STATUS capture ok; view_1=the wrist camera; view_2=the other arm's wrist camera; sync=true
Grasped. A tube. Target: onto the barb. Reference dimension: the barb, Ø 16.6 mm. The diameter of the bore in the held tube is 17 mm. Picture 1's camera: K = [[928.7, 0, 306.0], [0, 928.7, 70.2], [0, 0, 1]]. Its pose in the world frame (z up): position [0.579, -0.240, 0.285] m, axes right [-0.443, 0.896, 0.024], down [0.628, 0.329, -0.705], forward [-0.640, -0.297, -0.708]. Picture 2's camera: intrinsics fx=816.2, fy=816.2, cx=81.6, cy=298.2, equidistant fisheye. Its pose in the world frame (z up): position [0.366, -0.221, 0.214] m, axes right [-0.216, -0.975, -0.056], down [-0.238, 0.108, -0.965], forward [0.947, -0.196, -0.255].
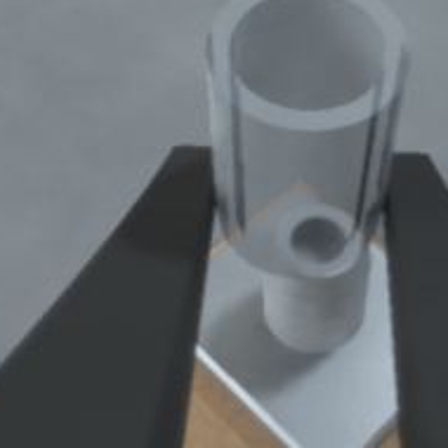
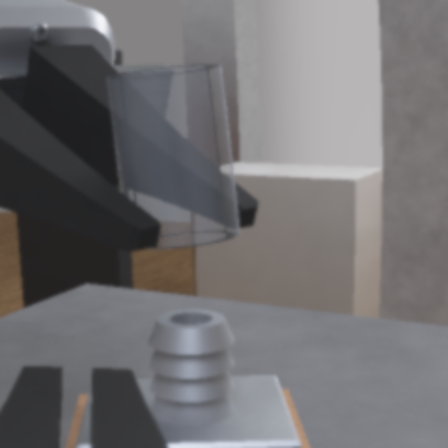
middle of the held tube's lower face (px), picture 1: (298, 205)
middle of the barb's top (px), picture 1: (318, 239)
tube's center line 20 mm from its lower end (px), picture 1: (304, 116)
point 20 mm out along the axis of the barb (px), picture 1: (323, 152)
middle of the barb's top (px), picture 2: (190, 318)
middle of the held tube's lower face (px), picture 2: (183, 239)
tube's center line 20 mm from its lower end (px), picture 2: (171, 135)
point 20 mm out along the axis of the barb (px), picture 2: (188, 214)
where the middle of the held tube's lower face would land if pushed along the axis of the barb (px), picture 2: (185, 310)
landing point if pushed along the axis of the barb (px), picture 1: (297, 264)
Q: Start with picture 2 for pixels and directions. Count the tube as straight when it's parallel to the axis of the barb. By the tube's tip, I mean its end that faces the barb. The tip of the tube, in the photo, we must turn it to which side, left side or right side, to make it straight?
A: left
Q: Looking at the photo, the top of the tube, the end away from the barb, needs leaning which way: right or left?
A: right
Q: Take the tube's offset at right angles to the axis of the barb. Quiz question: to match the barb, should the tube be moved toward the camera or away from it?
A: Toward it
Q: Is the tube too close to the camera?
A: No.
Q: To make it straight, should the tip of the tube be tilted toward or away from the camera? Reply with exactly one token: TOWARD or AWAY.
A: AWAY
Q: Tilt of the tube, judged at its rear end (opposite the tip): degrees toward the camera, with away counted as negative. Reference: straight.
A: -3°
